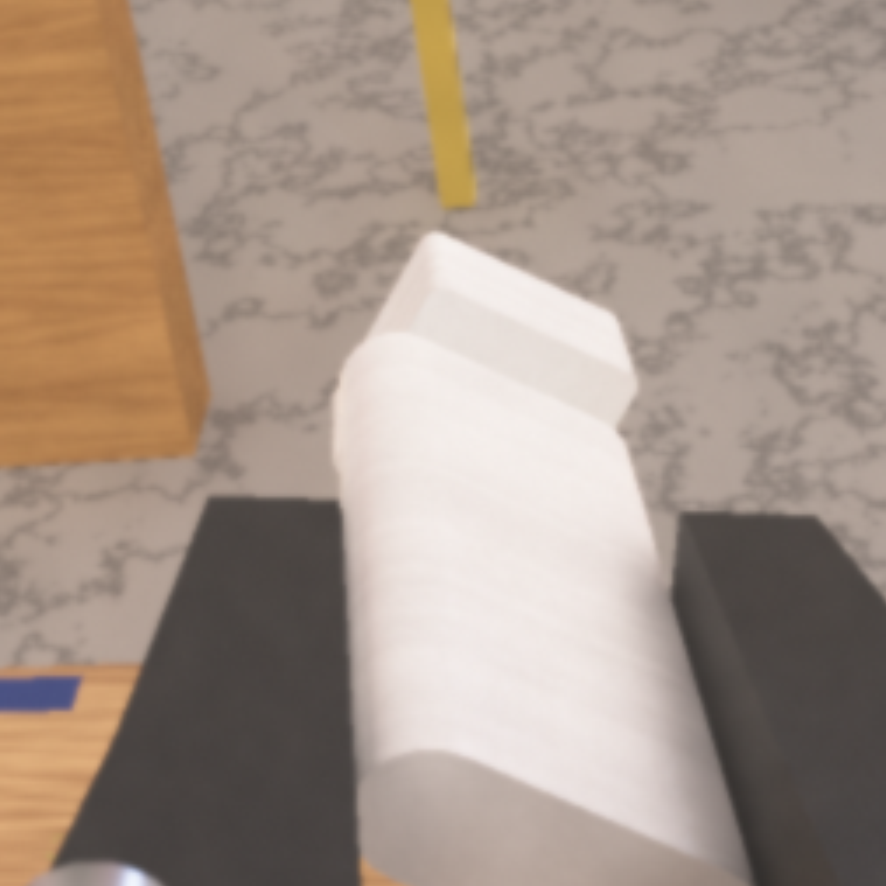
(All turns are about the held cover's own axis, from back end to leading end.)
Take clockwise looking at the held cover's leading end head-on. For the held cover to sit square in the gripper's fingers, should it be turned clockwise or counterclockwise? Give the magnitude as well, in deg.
25° clockwise

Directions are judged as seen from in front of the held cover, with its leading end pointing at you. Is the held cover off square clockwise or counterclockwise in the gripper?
Counterclockwise

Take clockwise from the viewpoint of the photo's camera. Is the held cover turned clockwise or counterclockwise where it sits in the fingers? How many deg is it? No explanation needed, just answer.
25° clockwise

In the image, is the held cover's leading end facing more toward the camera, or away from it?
Away

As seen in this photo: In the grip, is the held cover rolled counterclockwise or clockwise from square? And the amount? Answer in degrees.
25° clockwise
